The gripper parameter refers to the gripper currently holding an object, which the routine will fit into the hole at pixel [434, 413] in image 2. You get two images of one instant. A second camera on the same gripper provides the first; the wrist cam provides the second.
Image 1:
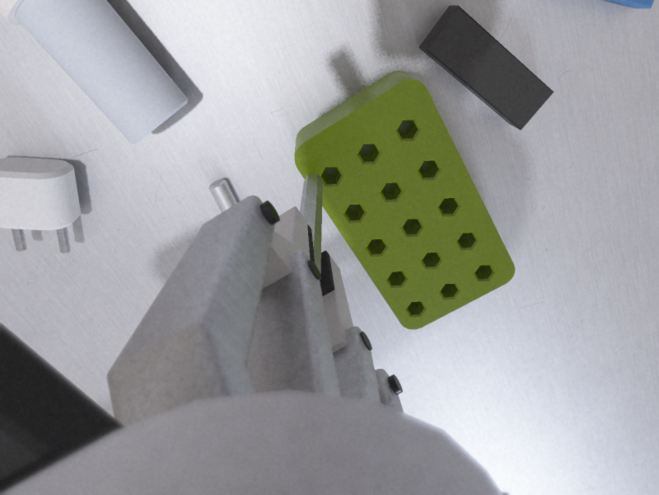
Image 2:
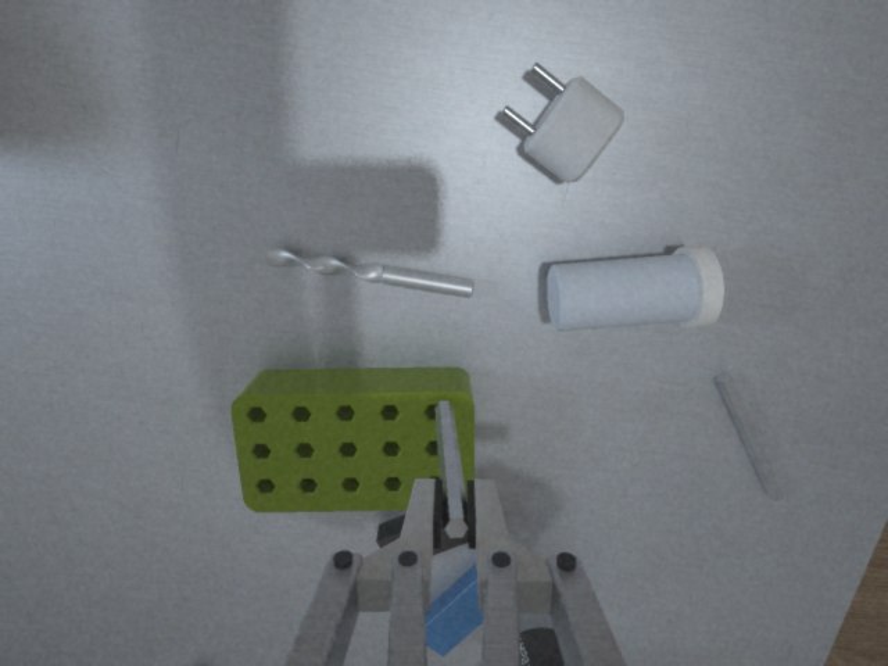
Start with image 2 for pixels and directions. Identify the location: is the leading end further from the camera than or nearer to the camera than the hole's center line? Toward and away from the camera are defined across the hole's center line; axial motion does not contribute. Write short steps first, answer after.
Image 2: leading end at (444, 407), hole at (434, 413)
Image 1: leading end at (313, 181), hole at (331, 176)
Let g be the gap along the axis, d the offset away from image 2's camera, and s the offset to the right in image 2
s ≈ 4.1 mm
In image 2 it looks -2.2 mm out along the axis: 0.45 g + 0.89 d - 0.02 s = -2.2
In image 1 it looks 0.9 mm out along the axis: 0.3 g - 0.36 d - 0.88 s = 0.9
Solving: g = 7.6 mm, d = -6.2 mm
Answer: nearer
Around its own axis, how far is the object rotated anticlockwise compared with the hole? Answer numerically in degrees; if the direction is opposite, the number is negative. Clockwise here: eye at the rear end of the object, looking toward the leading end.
0
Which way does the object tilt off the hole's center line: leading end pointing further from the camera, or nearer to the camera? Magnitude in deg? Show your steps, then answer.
If it were straight, the object would be seen about 26° from end-on
It's seen about 25° from end-on
Its rear end leans 26 - 25 = 1° nearer to the camera, so its leading end points further from the camera
Answer: further, 1°
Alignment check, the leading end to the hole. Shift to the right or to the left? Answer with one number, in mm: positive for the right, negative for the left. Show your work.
Leading end at (444, 407), hole at (434, 413)
Gap along the axis ≈ 7.5 mm
Pushed straight in, it lands at (443, 400)
Its miss has a component of 9.6 px to the right
Scale that way ≈ 2.32 px/mm
Offset = 9.6 / 2.32 = 4.1 mm
Answer: -4.1
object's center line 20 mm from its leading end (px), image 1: (311, 198)
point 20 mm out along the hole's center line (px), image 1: (333, 192)
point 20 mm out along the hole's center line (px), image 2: (434, 436)
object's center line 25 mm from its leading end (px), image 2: (447, 436)
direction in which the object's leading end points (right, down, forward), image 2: [-0.05, -0.26, 0.96]
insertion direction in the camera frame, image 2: [-0.02, -0.28, 0.96]
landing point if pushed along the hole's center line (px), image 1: (313, 175)
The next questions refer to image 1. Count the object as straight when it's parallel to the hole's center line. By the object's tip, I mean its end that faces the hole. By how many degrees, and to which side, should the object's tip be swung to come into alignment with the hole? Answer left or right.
2 degrees, left
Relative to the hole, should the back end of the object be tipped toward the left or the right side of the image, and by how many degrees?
Toward the right side, 2 degrees
